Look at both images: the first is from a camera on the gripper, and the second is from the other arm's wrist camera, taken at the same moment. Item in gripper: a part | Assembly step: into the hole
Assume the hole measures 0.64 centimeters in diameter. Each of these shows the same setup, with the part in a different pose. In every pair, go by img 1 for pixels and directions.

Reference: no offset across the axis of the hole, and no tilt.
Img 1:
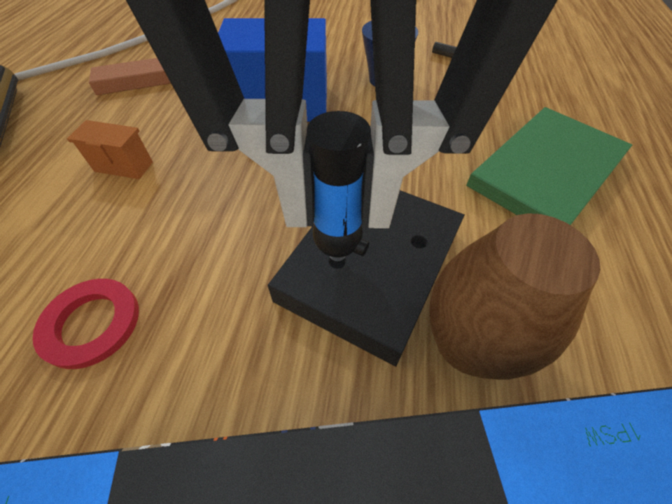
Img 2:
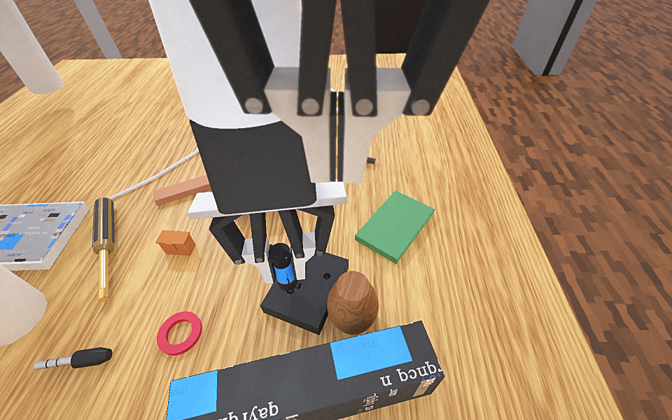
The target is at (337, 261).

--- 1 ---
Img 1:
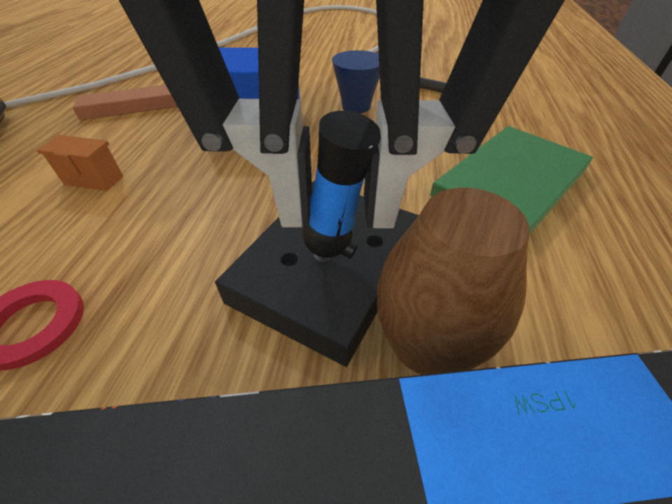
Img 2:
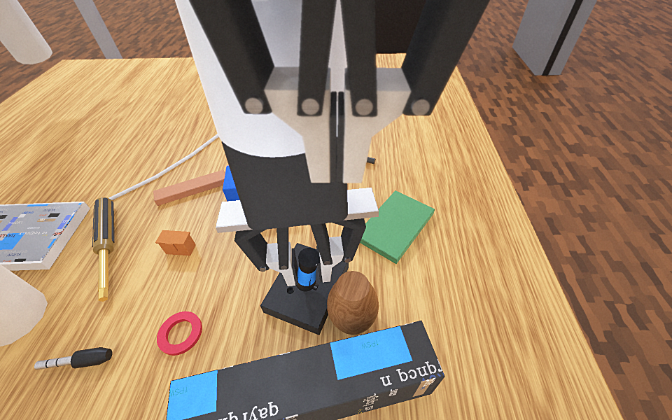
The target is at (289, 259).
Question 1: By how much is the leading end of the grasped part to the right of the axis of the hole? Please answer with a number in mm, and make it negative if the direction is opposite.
+12.3

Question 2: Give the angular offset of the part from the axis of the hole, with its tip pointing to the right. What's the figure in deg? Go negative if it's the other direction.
-8

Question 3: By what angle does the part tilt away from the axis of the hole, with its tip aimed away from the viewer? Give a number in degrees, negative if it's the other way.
+7

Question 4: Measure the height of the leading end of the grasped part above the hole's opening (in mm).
1.7 mm

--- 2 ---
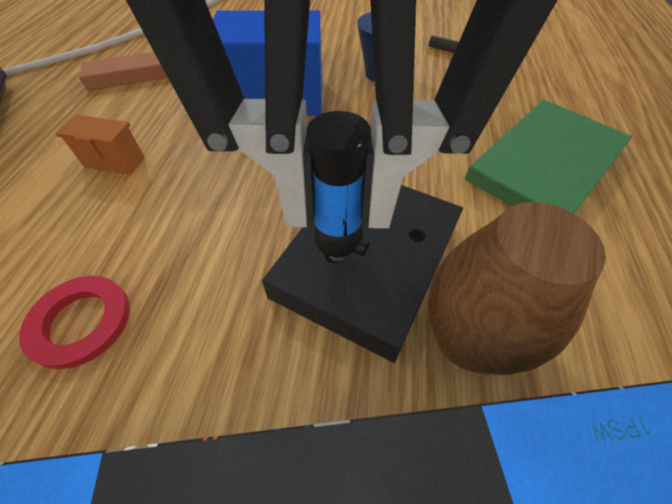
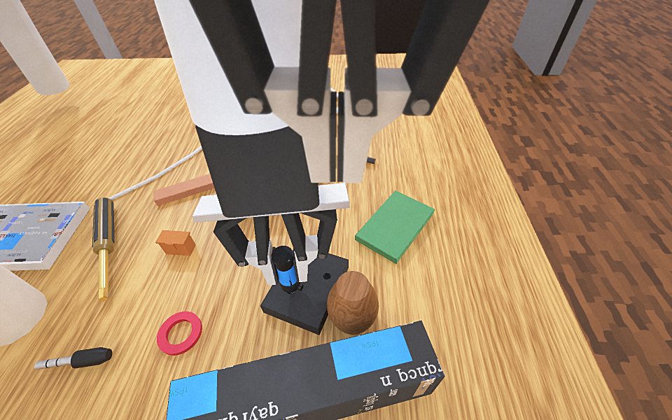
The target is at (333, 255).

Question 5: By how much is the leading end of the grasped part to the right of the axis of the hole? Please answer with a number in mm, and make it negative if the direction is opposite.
+1.5

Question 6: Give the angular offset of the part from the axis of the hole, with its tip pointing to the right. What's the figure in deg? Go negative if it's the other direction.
0

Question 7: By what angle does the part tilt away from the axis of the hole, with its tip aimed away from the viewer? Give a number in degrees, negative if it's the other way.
0

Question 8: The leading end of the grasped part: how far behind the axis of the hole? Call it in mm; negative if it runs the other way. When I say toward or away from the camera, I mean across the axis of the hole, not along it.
+0.2

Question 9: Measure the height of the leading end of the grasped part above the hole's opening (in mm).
0.3 mm
